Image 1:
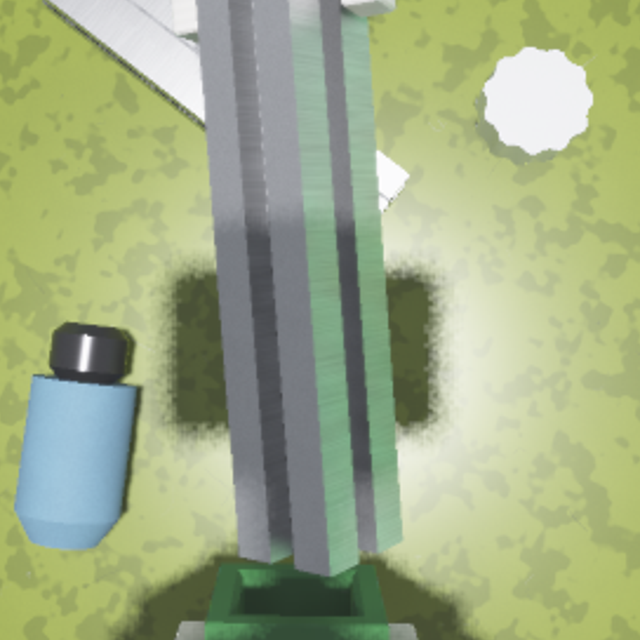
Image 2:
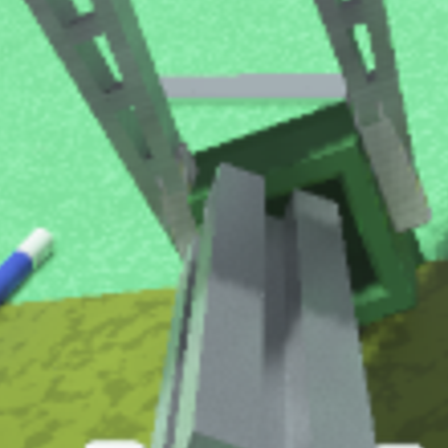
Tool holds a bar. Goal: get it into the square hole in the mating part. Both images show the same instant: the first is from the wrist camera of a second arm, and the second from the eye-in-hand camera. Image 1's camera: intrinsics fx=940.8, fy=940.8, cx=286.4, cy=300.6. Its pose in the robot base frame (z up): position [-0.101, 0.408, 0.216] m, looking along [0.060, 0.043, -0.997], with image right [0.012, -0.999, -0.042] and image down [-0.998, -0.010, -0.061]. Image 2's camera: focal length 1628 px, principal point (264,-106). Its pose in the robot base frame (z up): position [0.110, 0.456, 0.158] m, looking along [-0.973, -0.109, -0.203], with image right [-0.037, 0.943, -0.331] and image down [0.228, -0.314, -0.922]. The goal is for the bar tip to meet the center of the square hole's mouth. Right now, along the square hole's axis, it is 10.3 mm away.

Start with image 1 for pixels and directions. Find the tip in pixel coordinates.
(321,548)
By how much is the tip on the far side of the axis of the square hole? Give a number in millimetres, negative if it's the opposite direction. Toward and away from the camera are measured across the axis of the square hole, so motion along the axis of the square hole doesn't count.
-7.7
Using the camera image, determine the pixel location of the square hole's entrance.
(297,591)
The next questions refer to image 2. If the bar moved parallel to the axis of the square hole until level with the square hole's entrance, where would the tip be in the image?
(262,219)
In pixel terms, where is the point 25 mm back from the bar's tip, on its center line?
(257,291)
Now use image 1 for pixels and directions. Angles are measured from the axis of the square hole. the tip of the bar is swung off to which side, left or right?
right
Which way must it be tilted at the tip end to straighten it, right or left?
left
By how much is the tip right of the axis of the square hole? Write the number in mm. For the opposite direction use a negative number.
4.2
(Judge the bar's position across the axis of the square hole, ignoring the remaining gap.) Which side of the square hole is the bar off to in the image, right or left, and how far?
Right, 4.2 mm
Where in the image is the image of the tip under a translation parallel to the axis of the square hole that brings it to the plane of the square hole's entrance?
(321,608)
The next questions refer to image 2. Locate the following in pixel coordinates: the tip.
(257,239)
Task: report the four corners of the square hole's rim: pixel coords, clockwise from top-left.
(223,217), (338,177), (380,290), (266,328)
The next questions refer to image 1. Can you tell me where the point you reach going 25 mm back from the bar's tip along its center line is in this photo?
(311,404)
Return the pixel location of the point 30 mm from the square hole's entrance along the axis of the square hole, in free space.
(298,426)
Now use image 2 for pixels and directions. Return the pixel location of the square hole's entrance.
(301,253)
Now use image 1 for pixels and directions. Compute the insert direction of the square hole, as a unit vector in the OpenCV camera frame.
[-0.01, 1.00, 0.05]
